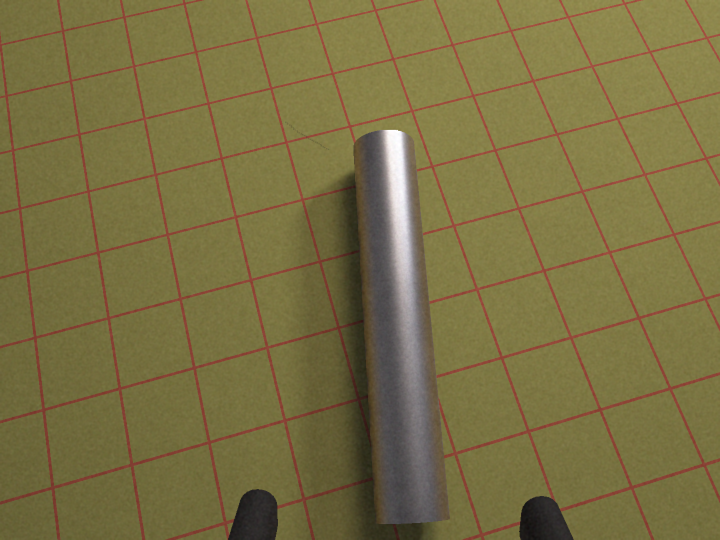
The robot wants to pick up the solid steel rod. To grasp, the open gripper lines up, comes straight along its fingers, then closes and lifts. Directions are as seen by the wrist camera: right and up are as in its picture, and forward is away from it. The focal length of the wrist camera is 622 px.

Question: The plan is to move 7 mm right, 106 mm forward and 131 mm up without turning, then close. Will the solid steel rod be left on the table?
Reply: Yes.

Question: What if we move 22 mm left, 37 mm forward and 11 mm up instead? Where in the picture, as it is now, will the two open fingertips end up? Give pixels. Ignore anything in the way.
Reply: [223, 431] and [417, 436]
